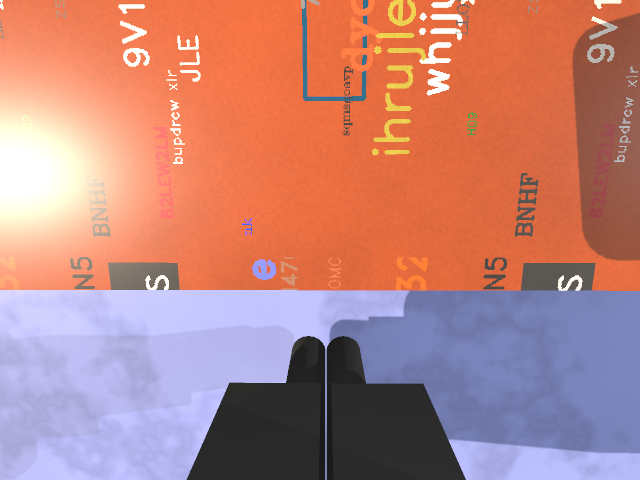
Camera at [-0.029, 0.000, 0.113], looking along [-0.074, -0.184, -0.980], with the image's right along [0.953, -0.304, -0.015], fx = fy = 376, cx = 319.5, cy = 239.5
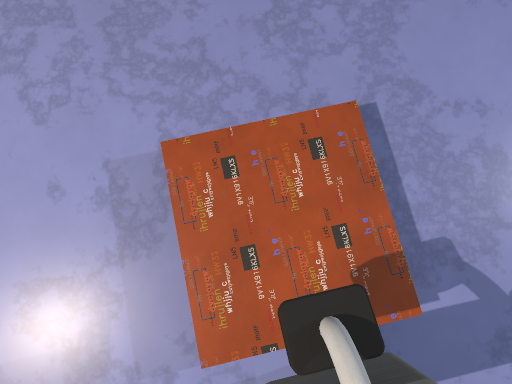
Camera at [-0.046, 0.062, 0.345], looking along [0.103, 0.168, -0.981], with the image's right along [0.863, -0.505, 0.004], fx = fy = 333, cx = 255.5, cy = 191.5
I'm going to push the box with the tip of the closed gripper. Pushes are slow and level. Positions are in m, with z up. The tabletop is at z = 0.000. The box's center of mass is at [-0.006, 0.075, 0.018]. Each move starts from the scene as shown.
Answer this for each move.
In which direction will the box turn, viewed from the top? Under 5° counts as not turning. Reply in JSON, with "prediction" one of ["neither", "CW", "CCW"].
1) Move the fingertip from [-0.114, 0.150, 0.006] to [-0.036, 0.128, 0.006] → {"prediction": "CW"}
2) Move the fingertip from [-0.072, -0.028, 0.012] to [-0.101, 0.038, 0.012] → {"prediction": "CW"}
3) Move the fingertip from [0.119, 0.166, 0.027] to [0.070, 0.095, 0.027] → {"prediction": "CW"}
